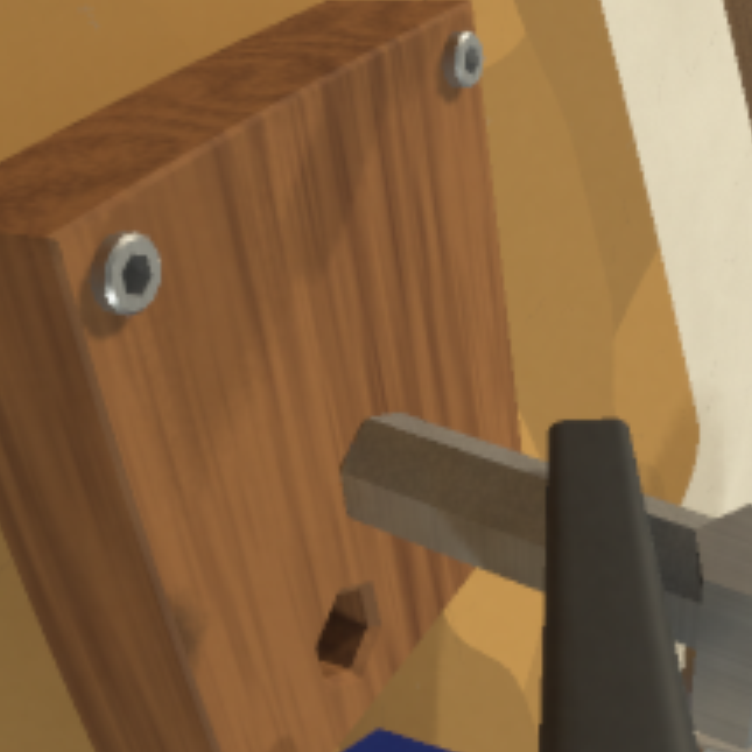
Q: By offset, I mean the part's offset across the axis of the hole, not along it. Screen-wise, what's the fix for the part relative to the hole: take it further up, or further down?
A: Take it further down on the screen.
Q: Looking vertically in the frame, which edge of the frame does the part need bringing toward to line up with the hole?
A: The bottom edge
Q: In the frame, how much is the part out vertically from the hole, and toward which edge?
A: 16.3 mm, toward the top edge
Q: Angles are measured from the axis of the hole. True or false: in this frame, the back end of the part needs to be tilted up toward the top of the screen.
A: True
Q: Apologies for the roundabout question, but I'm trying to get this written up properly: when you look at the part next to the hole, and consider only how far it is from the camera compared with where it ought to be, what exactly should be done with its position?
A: Move it farther from the camera
